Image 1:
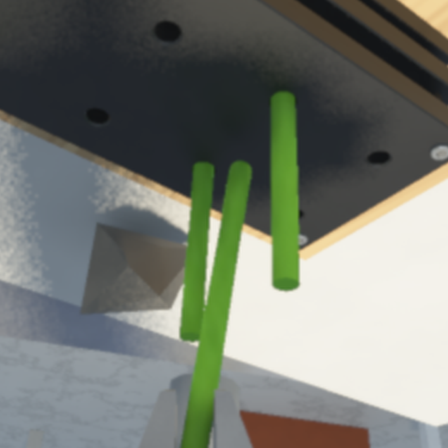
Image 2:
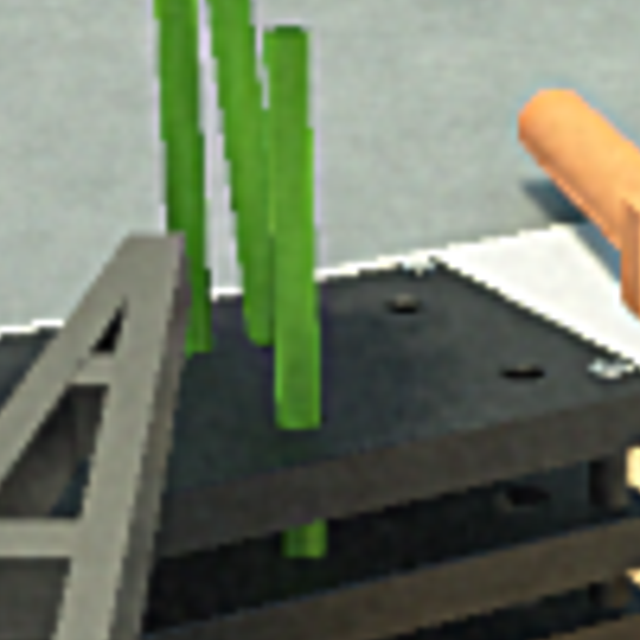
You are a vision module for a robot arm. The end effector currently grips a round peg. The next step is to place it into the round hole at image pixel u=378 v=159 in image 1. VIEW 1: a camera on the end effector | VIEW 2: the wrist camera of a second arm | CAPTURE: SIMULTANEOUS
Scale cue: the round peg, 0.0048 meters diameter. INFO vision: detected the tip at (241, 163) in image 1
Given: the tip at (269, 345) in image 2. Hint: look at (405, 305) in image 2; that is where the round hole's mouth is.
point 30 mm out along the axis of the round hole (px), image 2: (400, 66)
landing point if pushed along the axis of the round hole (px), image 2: (271, 382)
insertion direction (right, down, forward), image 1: [0.07, -0.82, 0.56]
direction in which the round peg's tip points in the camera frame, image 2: [0.06, 0.92, 0.40]
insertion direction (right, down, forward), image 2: [0.00, 0.95, 0.32]

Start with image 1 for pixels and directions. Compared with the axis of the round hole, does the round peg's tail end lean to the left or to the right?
left

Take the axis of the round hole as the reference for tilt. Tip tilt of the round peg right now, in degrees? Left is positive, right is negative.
-5°
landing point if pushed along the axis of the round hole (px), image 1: (242, 148)

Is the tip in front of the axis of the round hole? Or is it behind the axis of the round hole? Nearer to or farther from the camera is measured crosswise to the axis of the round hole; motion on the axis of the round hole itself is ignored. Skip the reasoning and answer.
in front
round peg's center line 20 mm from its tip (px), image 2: (249, 178)
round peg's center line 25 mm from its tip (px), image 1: (226, 257)

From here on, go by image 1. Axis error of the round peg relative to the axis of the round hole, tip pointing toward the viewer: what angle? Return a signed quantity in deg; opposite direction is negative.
-2
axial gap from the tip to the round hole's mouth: 4.5 mm

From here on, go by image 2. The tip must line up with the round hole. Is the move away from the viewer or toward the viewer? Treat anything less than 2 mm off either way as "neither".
away

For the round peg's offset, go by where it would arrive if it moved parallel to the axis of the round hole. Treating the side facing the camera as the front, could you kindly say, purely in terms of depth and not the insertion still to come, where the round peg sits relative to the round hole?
In front of it
